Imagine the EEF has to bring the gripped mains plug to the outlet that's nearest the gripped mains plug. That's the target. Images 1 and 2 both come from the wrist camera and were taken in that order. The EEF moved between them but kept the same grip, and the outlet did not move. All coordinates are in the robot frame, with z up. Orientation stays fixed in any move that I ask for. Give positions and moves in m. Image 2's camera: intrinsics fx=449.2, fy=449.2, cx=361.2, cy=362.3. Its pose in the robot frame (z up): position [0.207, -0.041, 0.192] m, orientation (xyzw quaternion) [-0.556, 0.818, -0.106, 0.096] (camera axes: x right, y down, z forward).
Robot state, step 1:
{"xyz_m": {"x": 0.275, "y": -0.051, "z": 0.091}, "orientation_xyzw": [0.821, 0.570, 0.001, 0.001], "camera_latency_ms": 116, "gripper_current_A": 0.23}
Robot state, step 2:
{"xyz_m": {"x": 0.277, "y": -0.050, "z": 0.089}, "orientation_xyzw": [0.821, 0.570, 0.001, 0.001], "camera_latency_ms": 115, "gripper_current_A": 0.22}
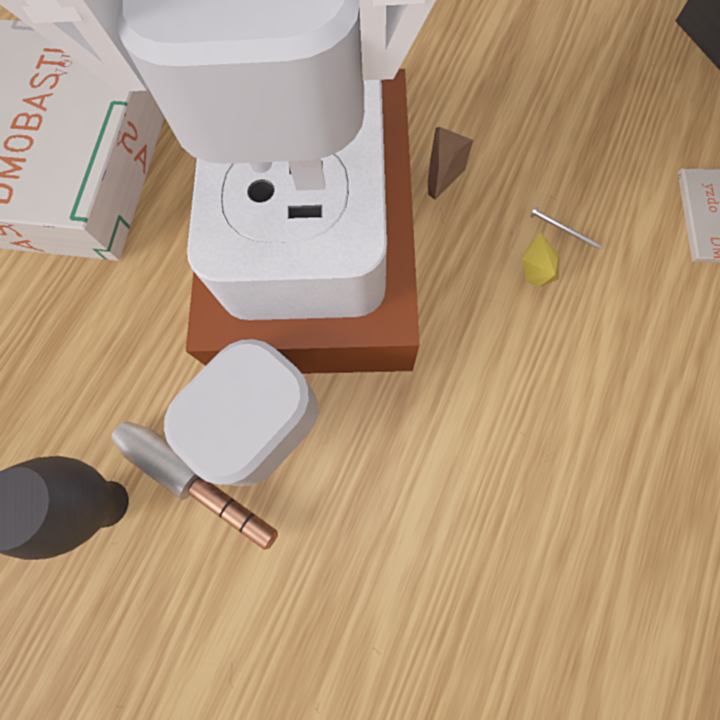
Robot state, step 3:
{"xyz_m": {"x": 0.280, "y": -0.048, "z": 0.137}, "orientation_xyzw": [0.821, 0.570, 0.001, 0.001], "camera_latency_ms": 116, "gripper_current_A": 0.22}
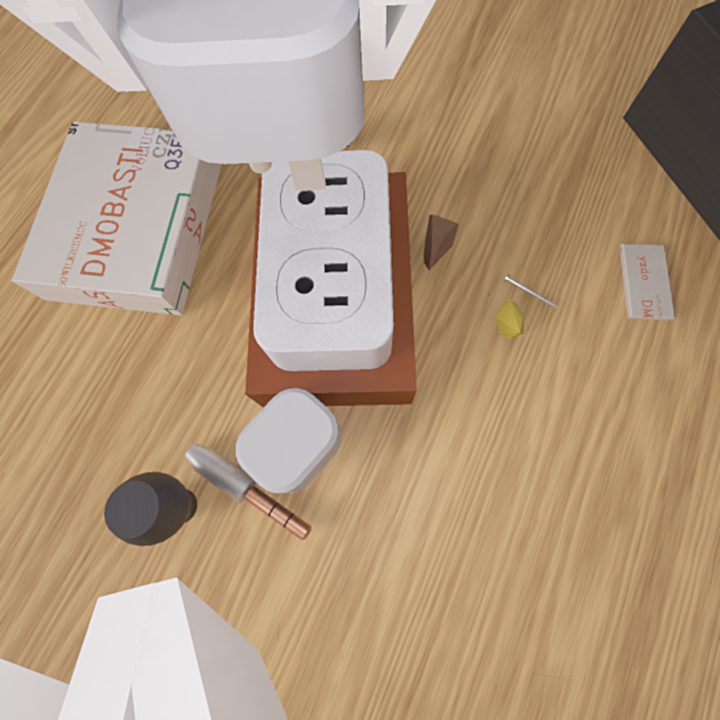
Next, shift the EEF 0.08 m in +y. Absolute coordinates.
{"x": 0.280, "y": 0.032, "z": 0.137}
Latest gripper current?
0.22 A
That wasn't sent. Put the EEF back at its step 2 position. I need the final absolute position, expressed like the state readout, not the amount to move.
{"x": 0.277, "y": -0.050, "z": 0.089}
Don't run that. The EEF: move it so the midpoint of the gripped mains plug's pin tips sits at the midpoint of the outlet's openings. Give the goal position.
{"x": 0.280, "y": -0.048, "z": 0.078}
